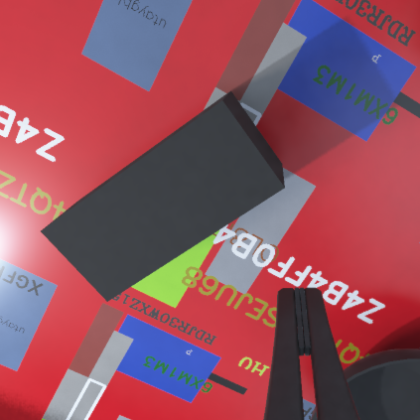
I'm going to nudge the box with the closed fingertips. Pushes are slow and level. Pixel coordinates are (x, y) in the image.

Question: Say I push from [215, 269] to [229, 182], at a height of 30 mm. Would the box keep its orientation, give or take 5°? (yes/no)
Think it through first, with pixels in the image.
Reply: In the image, it goes mostly up.
The center of mass is at [169, 195].
The push's line passes right of the center of mass.
Pushing up, right of the center of mass, turns it counterclockwise.
Answer: no
